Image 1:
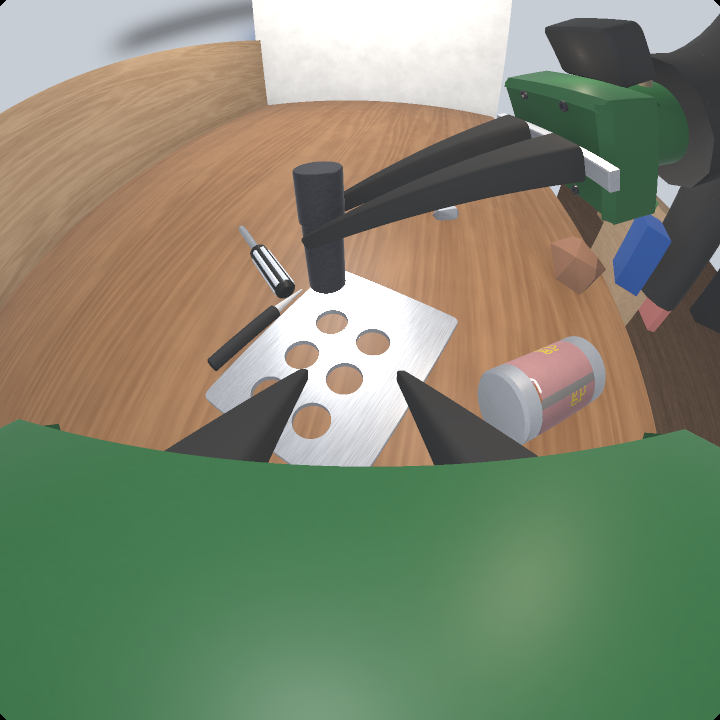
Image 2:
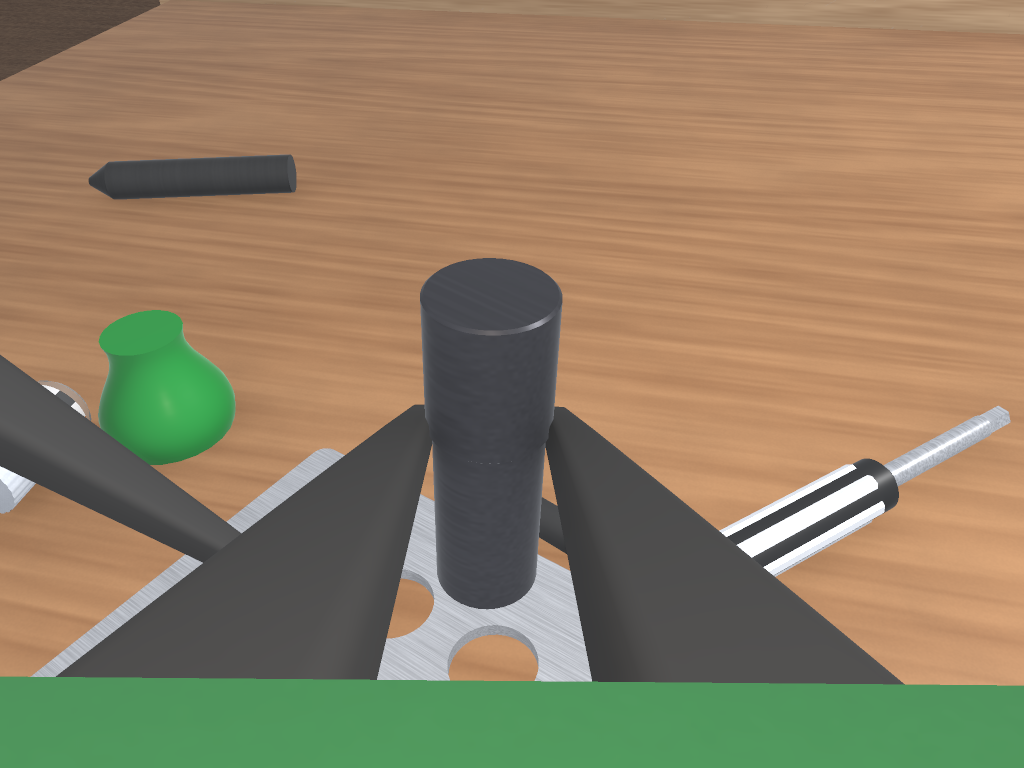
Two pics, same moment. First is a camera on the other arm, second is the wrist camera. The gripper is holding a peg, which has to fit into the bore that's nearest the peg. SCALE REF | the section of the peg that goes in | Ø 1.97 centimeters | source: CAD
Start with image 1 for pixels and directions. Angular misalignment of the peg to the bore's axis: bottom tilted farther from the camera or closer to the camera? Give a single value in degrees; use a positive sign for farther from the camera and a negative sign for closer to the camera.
-3

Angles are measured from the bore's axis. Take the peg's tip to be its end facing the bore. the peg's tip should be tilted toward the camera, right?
no
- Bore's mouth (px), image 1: x=331, y=321
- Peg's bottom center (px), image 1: x=327, y=284
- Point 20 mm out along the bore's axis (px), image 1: x=329, y=298
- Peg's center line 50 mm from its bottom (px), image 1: x=320, y=199
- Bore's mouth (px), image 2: x=493, y=663
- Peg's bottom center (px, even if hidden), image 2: x=486, y=573
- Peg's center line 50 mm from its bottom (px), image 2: x=490, y=372
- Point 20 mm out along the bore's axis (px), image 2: x=489, y=606
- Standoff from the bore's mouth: 30.6 mm
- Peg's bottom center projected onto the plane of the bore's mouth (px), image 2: x=493, y=663
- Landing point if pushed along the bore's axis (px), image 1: x=331, y=321

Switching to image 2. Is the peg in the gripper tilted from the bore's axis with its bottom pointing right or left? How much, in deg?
Left, 3 deg

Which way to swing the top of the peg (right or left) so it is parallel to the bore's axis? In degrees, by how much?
Left, 3 deg
